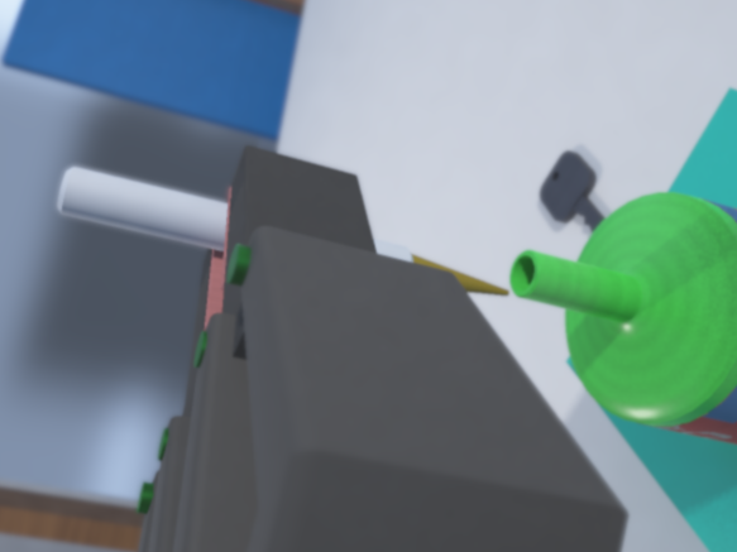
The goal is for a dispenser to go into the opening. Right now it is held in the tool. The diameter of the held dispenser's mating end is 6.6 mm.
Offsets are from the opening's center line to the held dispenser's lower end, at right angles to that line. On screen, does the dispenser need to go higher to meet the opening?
Yes
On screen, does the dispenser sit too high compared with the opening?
No
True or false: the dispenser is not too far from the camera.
False
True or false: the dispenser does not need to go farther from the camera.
True
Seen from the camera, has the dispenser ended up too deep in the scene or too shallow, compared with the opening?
Too deep
